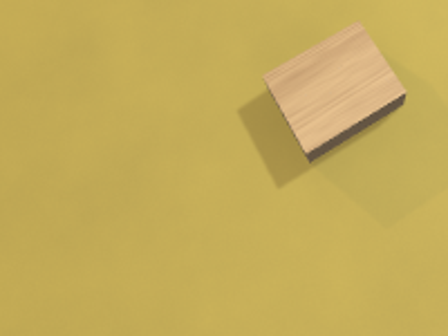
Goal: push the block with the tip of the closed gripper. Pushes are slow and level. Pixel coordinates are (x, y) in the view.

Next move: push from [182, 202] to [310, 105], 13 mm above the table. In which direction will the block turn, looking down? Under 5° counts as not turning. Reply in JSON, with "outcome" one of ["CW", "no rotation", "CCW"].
{"outcome": "no rotation"}
